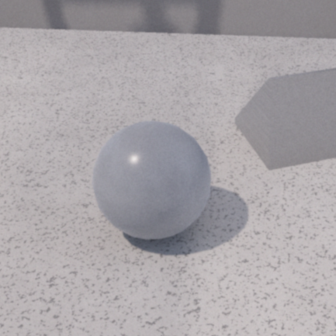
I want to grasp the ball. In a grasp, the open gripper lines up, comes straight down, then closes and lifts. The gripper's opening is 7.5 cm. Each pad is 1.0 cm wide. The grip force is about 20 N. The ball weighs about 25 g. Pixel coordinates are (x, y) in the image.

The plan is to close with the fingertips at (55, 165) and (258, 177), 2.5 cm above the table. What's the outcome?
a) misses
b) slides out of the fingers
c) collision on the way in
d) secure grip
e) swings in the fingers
d
